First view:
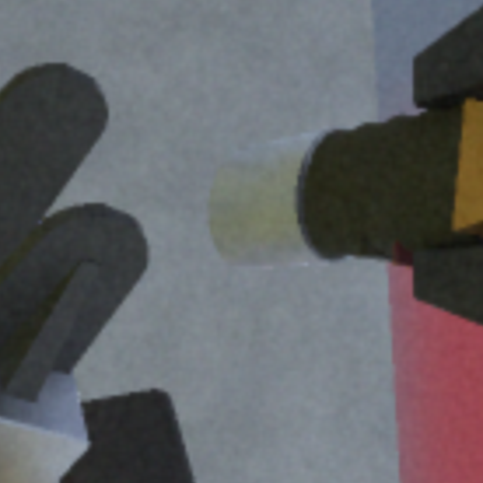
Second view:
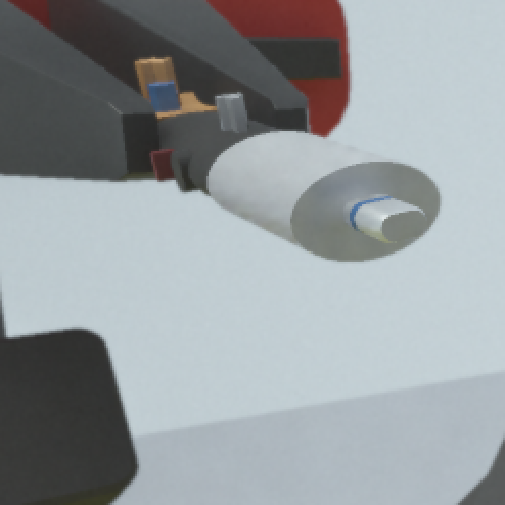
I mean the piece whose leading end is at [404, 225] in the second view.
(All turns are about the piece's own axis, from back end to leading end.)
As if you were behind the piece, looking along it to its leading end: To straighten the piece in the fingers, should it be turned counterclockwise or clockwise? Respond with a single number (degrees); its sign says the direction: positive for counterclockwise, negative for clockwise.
7
